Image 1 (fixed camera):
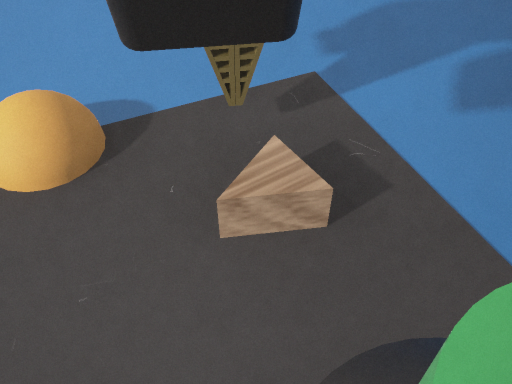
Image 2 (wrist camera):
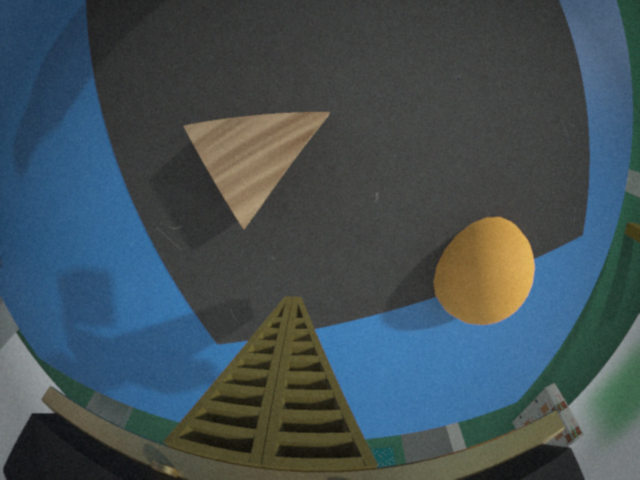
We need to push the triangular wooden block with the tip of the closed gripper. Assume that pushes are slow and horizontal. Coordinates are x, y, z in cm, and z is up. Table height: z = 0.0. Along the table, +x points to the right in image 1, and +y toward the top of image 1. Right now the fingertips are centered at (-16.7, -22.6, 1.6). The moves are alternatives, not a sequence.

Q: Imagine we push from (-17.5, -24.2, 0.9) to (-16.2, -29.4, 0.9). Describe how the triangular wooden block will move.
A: It slides, and turns counterclockwise by about 35° (seen from above).

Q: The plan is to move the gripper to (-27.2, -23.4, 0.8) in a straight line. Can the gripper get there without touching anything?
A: No.

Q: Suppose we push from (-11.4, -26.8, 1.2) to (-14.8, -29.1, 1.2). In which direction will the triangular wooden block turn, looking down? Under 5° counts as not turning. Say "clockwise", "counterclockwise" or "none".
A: clockwise

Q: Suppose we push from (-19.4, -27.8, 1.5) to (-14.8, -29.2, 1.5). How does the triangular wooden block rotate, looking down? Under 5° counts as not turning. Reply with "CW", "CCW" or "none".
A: CCW
